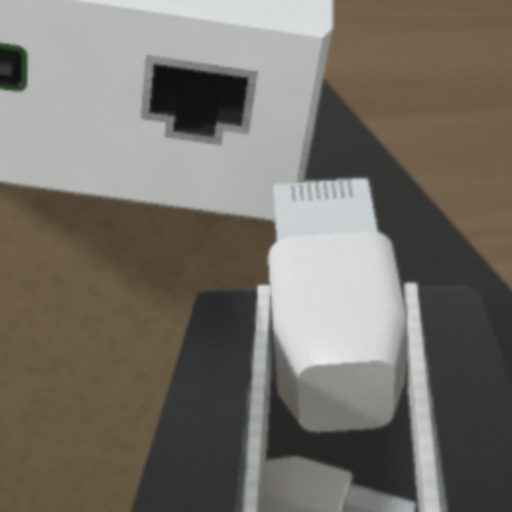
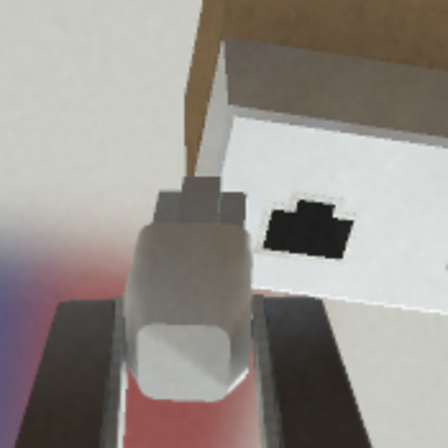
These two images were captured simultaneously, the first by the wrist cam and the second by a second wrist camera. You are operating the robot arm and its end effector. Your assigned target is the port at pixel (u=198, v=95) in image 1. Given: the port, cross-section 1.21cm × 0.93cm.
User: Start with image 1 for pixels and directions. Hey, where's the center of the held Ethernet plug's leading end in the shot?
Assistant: (320, 201)
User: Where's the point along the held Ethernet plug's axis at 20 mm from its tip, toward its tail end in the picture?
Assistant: (334, 307)
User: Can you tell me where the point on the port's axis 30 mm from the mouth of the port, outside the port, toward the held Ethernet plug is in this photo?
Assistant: (174, 225)
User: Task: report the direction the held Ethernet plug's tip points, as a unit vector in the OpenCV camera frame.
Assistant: [-0.07, -0.64, 0.76]
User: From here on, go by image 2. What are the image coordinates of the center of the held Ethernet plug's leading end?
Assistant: (202, 212)
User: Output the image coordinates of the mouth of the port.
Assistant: (307, 234)
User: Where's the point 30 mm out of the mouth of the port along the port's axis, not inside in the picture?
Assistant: (330, 369)
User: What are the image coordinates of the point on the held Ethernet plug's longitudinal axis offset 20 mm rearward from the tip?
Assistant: (192, 293)
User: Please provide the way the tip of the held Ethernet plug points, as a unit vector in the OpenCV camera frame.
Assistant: [0.10, -0.53, 0.84]
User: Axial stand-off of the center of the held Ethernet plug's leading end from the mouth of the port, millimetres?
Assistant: 9.6 mm
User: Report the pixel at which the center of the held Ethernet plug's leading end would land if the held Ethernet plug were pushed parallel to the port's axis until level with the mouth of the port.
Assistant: (201, 175)
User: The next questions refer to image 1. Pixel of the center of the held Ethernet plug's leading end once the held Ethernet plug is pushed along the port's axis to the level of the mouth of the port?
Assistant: (320, 162)
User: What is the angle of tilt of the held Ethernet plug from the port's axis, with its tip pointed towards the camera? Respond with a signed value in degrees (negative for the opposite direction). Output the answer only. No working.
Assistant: +4
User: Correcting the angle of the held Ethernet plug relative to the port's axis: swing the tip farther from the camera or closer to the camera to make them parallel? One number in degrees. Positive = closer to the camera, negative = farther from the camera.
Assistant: -4
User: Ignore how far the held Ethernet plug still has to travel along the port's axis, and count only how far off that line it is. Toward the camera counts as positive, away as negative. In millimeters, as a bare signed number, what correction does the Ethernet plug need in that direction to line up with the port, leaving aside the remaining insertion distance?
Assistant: 8.2
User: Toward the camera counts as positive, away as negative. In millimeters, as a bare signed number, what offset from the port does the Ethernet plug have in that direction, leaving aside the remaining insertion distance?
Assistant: -8.2
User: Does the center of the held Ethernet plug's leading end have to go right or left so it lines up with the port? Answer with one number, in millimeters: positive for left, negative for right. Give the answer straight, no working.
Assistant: +16.6
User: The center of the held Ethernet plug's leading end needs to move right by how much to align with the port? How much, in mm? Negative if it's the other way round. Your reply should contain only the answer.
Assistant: -16.6
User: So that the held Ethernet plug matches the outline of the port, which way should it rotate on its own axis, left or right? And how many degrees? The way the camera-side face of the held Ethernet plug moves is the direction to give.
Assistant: 11° right
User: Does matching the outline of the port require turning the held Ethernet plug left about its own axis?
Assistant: No
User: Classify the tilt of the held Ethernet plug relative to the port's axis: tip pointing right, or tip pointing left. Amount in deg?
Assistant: 5° left
